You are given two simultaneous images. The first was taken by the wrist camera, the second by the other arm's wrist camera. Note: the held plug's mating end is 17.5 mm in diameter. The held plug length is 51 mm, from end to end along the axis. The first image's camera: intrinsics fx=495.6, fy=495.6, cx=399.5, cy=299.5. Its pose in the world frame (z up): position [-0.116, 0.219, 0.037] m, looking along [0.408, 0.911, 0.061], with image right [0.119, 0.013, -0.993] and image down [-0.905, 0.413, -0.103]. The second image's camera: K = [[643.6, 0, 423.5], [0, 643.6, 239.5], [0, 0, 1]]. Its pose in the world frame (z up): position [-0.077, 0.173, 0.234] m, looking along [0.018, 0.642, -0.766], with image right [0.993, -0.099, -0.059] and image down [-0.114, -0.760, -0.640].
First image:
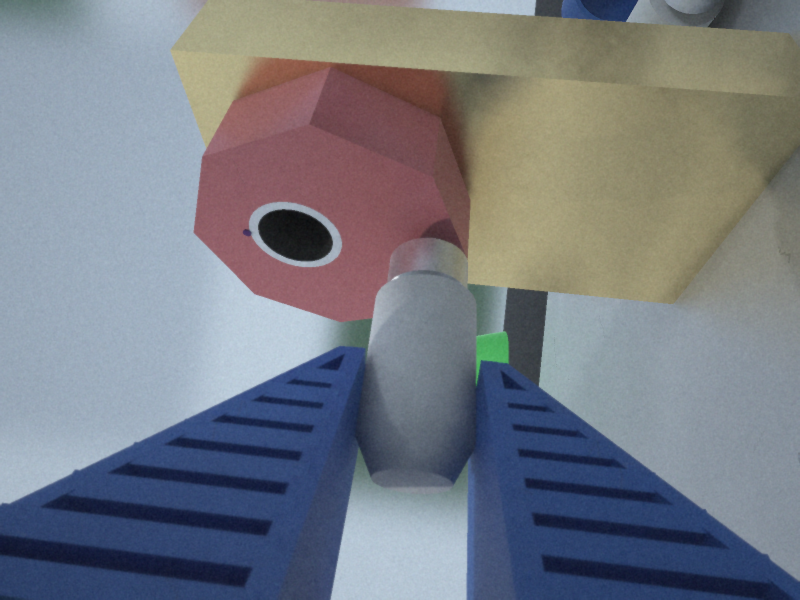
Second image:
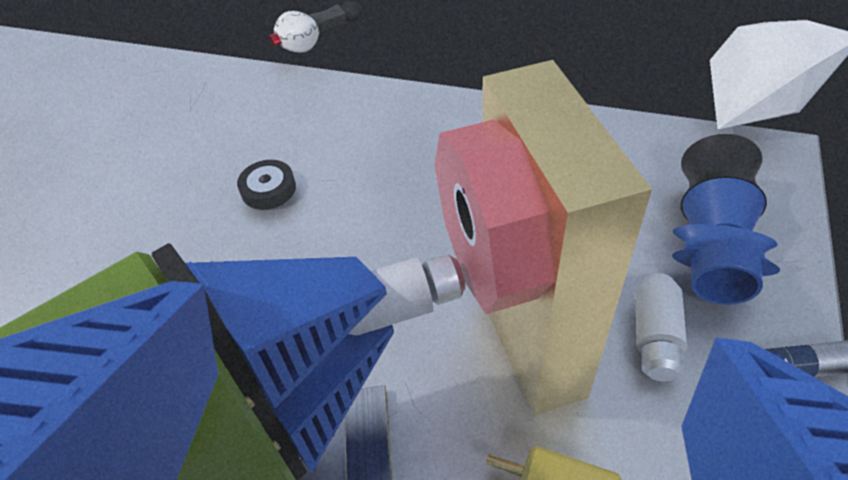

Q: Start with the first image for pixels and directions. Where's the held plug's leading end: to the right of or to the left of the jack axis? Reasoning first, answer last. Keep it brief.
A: Tip at (429, 255), jack at (295, 236)
Gap along the axis ≈ 2.4 mm
Pushed straight in, it lands at (430, 248)
Its miss has a component of 133.8 px to the right
Scale that way ≈ 4.31 px/mm
Offset = 133.8 / 4.31 = 31.0 mm
So: right

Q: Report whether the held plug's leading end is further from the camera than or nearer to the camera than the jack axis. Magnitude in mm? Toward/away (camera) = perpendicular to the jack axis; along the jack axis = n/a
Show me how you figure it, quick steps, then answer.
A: The first image: tip at (429, 255), jack at (295, 236)
The second image: tip at (460, 273), jack at (464, 214)
Let g be the gap along the axis, d the offset away from the first image's camera, and s the offset to the right in the first image
s ≈ 31.1 mm
In the first image it looks -5.8 mm out along the axis: 0.77 g + 0.63 d - 0.11 s = -5.8
In the second image it looks 21.1 mm across the axis (down is positive): -0.87 d + 0.49 s = 21.1
Solving: g = 2.4 mm, d = -6.7 mm
So: nearer, 6.7 mm

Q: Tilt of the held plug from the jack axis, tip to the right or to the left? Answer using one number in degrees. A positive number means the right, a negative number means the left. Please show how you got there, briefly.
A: Tip at (429, 255)
50 mm back along its center line: (412, 479)
If it were straight, that would be at (404, 478)
The difference has a component of 7.5 px to the right
At about 5.82 px/mm, that's 7.5 / 5.82 = 1.3 mm
Its tail end leans asin(1.3 / 50) = 1° that way, so its tip points to the left
So: -1

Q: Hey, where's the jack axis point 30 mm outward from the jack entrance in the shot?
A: (259, 346)

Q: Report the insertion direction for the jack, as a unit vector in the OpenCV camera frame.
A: [0.12, -0.80, 0.58]

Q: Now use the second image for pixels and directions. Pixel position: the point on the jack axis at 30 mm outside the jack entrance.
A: (379, 237)

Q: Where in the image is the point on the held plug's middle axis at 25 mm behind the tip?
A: (396, 293)

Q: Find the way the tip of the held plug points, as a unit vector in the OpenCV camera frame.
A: [0.95, -0.28, 0.13]

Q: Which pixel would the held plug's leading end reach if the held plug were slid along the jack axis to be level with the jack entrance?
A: (466, 272)

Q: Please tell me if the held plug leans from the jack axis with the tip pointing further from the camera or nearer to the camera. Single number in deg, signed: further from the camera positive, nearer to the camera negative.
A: -1

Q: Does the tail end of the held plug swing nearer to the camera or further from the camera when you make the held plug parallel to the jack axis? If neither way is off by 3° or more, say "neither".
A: neither
